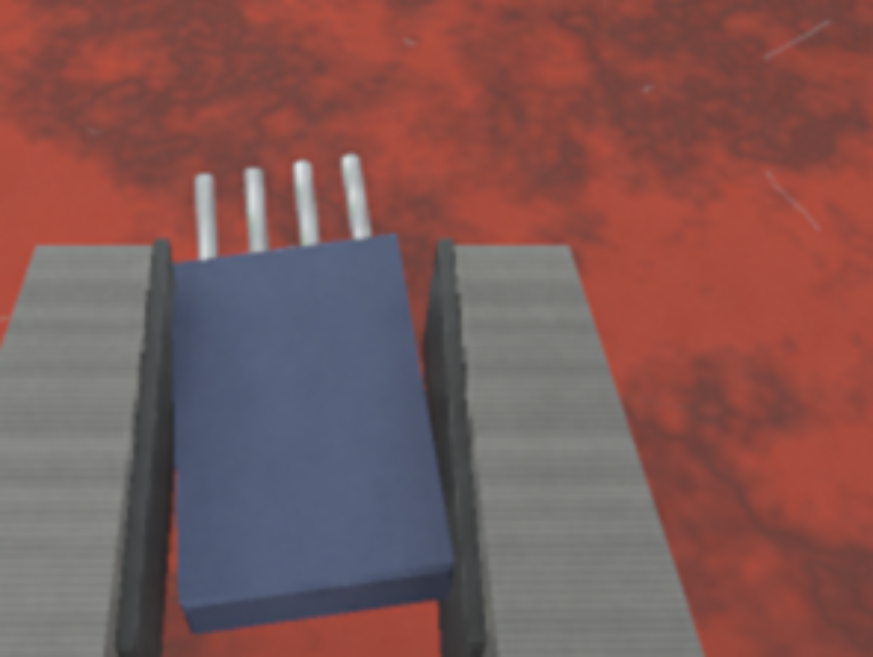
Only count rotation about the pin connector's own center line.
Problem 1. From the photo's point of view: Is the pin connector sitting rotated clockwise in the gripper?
No

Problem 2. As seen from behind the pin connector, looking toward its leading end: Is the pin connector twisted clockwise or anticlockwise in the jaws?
Anticlockwise
